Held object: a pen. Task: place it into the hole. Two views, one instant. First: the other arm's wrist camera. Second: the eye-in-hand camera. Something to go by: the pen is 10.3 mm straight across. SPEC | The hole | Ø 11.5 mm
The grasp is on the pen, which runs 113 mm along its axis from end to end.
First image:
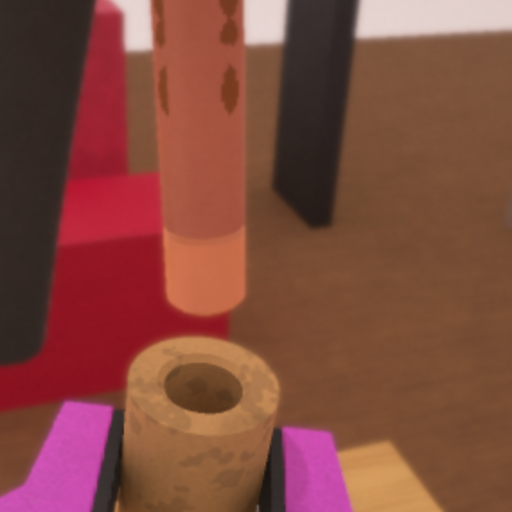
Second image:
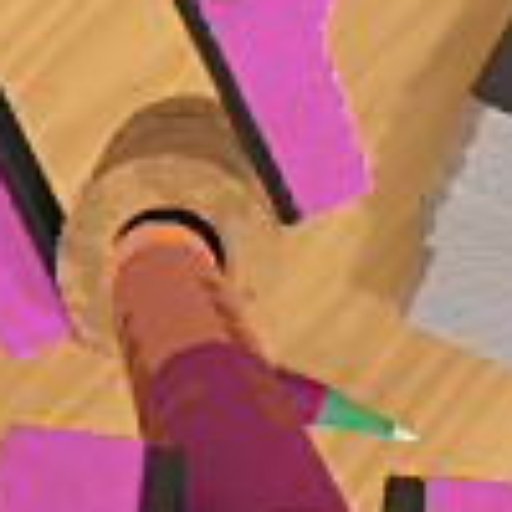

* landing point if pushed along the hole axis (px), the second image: [169, 241]
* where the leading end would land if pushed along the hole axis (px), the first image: [194, 390]
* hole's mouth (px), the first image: [204, 381]
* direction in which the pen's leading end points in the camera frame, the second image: [-0.14, -0.07, 0.99]

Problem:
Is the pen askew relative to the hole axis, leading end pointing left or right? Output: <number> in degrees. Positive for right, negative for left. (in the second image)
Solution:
-8
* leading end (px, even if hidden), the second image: [158, 275]
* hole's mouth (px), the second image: [167, 265]
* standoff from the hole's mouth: 15 mm
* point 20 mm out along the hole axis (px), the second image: [152, 314]
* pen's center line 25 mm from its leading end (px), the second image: [182, 336]
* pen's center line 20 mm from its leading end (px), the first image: [201, 153]
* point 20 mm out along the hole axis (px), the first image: [220, 261]
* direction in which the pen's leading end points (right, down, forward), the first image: [0.03, 0.89, 0.46]

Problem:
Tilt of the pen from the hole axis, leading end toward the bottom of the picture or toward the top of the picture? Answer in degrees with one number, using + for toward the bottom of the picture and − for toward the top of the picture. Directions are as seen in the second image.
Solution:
+1

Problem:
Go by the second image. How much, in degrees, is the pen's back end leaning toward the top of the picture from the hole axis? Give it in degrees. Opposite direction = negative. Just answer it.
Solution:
+1

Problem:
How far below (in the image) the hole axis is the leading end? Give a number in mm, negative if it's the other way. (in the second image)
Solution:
-2

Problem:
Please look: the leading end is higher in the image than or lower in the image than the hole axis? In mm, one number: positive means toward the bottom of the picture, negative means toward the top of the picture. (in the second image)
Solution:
-2
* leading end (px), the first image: [206, 299]
